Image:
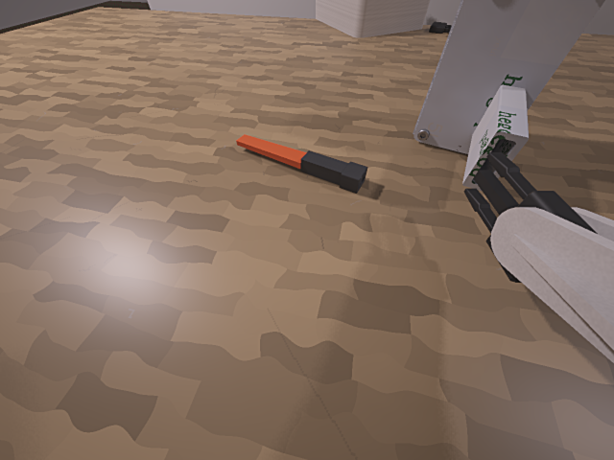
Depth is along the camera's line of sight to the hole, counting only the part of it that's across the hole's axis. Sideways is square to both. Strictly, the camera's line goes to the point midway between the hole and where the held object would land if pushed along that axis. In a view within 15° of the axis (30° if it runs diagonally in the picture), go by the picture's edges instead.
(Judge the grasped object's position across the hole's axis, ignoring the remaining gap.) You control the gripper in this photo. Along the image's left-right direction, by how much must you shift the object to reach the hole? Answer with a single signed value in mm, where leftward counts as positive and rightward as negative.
-3 mm

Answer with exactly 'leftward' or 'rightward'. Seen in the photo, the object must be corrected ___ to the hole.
rightward

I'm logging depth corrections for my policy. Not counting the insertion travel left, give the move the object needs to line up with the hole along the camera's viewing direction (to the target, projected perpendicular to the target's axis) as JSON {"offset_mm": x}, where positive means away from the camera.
{"offset_mm": 3}

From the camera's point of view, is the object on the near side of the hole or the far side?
The near side.

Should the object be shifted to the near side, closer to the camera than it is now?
No

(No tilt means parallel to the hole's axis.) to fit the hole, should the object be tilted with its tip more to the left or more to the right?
right
